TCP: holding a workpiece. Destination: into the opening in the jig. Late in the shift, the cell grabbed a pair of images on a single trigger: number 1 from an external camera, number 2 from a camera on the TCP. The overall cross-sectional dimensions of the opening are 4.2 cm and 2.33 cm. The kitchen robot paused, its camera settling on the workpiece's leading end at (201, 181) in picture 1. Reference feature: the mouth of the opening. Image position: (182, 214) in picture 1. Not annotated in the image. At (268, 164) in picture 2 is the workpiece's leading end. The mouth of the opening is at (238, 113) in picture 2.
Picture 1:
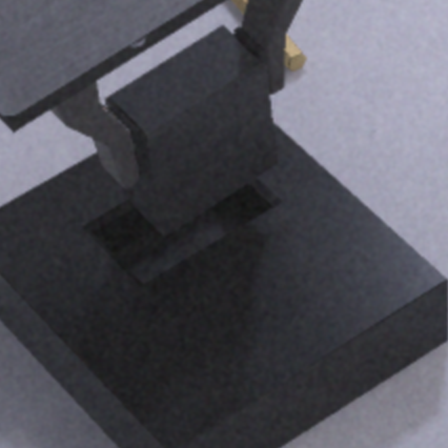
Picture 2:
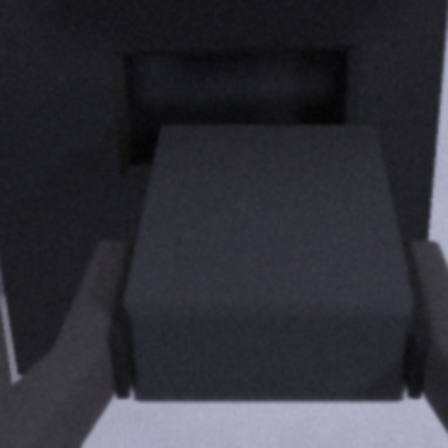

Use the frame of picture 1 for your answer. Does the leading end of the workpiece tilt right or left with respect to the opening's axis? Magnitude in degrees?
Right, 2°

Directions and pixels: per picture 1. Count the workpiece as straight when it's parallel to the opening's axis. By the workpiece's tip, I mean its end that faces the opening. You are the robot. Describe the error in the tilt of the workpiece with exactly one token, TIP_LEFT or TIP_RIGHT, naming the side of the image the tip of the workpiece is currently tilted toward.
TIP_RIGHT

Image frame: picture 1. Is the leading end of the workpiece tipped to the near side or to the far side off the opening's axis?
Far side

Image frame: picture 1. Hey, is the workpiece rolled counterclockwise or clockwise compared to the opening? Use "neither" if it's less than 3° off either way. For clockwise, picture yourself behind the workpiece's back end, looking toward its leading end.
neither

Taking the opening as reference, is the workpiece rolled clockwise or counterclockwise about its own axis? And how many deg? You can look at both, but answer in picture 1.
0°
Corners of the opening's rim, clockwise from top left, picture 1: (91, 227), (220, 152), (272, 201), (142, 278)
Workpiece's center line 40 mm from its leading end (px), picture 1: (185, 81)
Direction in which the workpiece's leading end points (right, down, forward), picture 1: [0.06, 0.55, 0.83]
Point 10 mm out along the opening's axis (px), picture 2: (240, 142)
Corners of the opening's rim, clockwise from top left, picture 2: (121, 62), (350, 54), (346, 161), (130, 170)
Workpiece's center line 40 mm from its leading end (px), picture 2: (268, 354)
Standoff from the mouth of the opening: 12 mm
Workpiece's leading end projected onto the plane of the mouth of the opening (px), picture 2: (264, 128)
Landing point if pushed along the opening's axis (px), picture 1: (205, 212)

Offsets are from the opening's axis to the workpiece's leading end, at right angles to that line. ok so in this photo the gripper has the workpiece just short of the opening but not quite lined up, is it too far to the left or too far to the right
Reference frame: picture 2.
too far to the right

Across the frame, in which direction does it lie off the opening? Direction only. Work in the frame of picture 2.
right

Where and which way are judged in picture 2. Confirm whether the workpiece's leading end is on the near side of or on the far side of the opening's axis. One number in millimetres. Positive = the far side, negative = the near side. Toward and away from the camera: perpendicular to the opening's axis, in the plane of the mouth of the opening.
4

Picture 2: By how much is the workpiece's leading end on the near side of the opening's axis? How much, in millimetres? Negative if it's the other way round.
-4
